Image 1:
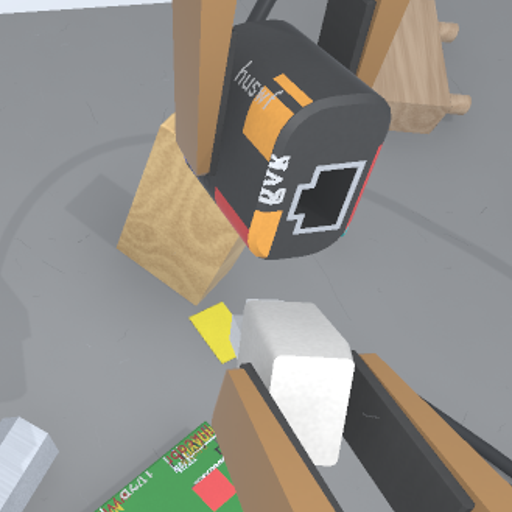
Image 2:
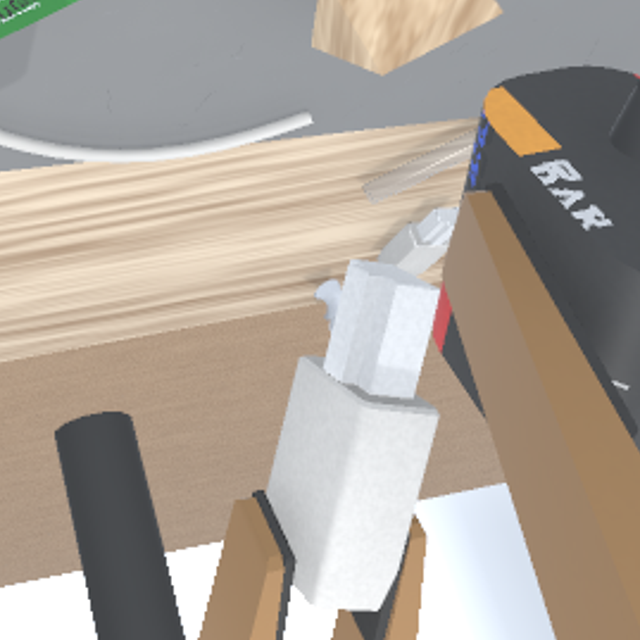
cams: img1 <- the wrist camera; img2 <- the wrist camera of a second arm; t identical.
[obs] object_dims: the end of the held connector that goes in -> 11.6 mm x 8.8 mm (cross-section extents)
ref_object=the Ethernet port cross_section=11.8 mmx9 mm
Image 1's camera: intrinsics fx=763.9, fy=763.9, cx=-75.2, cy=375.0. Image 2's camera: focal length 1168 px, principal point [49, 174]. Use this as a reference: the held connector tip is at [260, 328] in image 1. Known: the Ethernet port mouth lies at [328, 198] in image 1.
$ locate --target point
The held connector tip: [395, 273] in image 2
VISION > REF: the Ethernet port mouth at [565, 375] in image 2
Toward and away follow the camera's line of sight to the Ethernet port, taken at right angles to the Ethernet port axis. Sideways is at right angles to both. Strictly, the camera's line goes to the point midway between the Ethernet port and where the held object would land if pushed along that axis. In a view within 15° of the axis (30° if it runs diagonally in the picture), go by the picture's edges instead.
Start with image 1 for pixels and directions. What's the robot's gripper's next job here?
Tilt the held connector's rear end 33 deg further from the camera, pivoting on its tip. Move the held connector 22 mm to the right and 14 mm nearer to the camera. Then push it straight in.
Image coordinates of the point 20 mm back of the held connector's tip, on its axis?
[278, 360]
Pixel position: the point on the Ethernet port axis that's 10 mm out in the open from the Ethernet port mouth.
[358, 230]
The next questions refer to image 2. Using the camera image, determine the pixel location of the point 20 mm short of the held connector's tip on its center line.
[358, 416]
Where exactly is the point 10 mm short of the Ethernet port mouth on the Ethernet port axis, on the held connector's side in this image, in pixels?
[545, 432]
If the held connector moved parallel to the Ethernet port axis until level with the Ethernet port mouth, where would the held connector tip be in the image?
[400, 245]
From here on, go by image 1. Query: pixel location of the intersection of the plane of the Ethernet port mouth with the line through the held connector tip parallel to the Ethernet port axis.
[249, 311]
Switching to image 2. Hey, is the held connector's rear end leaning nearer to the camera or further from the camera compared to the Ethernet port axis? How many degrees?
Nearer, 33 deg
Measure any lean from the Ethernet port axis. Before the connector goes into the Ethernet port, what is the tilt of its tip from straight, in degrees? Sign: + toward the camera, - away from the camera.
-33°
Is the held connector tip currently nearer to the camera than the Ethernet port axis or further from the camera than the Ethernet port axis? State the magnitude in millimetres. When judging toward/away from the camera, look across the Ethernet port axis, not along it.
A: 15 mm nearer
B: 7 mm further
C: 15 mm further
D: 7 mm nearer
C
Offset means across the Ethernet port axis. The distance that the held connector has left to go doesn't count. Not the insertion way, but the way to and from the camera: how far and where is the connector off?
15 mm too far from the camera
